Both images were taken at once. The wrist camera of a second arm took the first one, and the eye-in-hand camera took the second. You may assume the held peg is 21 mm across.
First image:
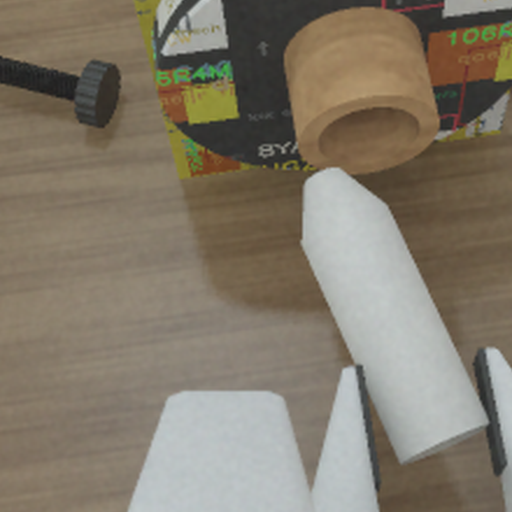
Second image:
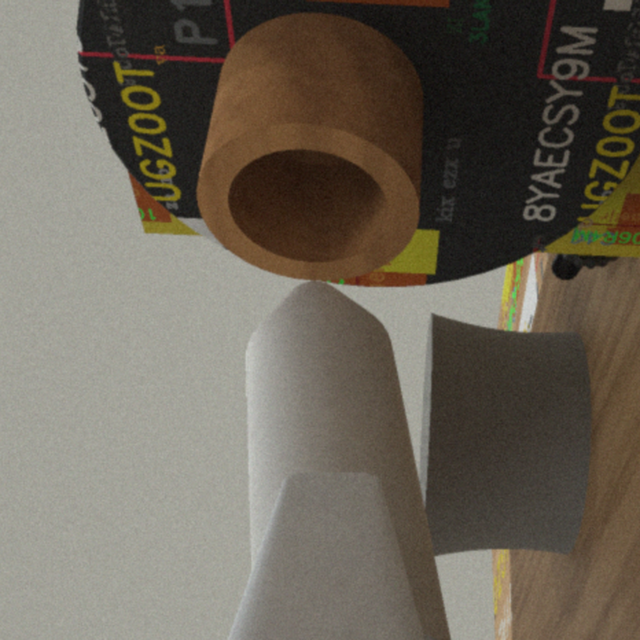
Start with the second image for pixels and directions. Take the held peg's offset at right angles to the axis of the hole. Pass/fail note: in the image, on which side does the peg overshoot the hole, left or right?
Right

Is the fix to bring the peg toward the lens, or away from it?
Toward the lens, 12 mm.

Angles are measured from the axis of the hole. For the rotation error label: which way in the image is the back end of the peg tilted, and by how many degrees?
Right, 7°

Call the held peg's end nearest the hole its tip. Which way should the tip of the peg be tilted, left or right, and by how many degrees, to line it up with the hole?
Right, 7 degrees

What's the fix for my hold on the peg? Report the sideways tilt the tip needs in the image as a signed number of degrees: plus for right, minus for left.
7°

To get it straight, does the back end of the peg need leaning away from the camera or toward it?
Away from the camera
